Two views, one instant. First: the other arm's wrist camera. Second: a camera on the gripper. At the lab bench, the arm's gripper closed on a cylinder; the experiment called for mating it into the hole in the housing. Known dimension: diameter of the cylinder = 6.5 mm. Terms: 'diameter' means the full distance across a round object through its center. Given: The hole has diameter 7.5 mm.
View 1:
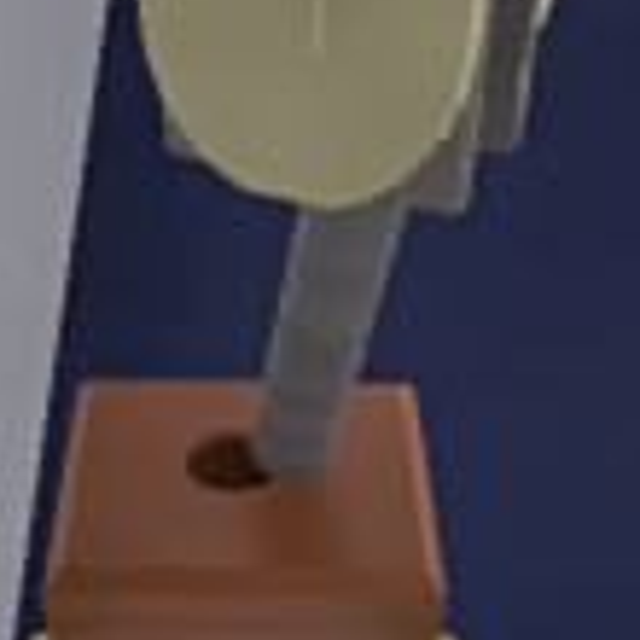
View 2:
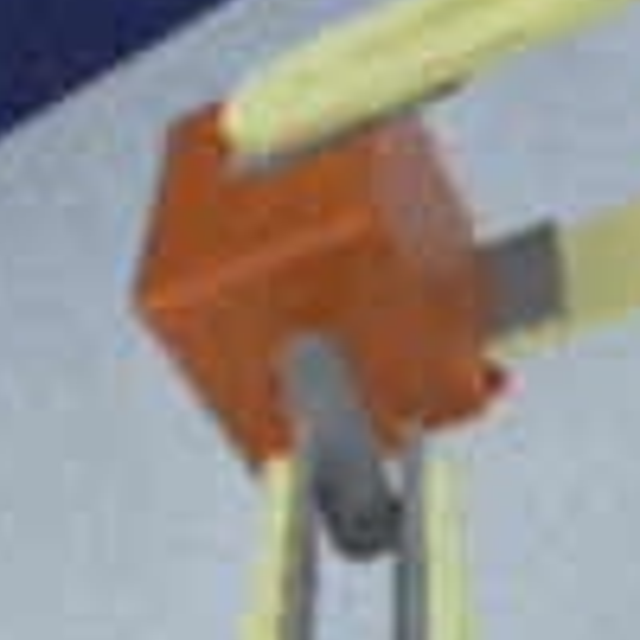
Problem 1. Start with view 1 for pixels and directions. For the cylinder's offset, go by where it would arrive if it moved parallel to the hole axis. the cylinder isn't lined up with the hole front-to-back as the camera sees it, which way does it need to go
back, away from the camera

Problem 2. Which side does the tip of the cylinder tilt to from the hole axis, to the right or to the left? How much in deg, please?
Left, 8 deg

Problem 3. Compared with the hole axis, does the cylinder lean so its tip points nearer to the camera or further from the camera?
Further

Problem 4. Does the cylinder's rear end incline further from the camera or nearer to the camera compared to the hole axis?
Nearer

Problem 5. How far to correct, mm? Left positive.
4.6 mm
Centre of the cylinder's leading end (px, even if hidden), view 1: [289, 453]
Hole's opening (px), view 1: [232, 459]
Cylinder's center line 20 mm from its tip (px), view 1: [340, 259]
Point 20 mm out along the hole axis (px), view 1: [232, 222]
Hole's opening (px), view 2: [308, 380]
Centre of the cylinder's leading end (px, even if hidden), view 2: [305, 354]
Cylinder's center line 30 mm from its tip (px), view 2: [354, 495]
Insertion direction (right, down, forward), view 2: [0.04, -0.69, 0.72]
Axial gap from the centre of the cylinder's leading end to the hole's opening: 0.0020 m
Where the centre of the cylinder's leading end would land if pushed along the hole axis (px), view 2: [306, 343]
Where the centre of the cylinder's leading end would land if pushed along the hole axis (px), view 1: [288, 474]
